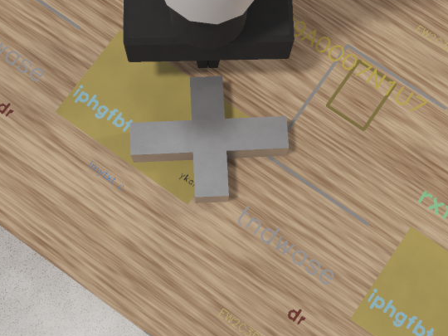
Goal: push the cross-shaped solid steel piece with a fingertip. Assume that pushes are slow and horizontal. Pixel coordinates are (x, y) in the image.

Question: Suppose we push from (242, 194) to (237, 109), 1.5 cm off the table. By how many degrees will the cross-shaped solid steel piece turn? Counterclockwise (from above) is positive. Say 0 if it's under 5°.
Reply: 31

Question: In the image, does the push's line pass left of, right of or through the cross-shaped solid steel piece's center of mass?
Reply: Right of it

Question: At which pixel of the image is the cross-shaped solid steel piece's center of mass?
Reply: (208, 139)

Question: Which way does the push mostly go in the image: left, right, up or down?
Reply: up
